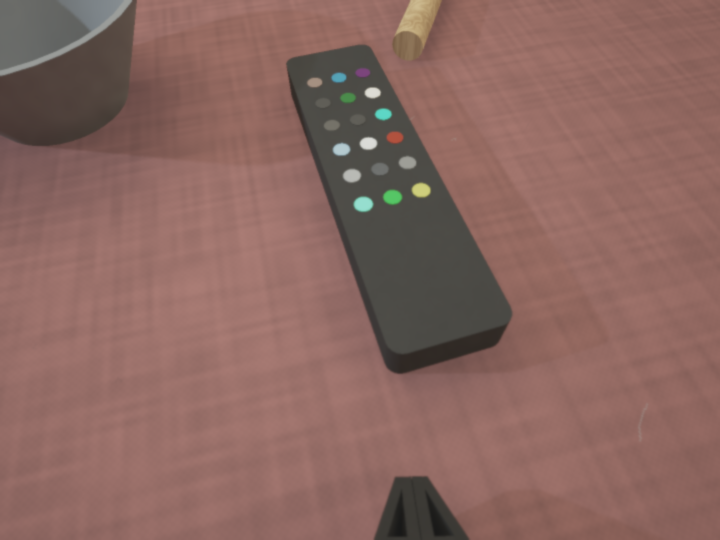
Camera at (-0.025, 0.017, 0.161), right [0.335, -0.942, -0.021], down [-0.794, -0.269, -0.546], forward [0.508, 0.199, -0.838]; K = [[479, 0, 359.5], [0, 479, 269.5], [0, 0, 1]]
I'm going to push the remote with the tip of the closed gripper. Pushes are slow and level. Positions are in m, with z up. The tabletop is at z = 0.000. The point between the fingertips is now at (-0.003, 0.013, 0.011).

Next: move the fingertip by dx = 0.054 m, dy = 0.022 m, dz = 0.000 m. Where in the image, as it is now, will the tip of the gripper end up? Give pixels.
(392, 317)

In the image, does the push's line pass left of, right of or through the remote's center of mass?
Through it

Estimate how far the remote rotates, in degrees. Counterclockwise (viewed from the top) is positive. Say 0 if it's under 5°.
0
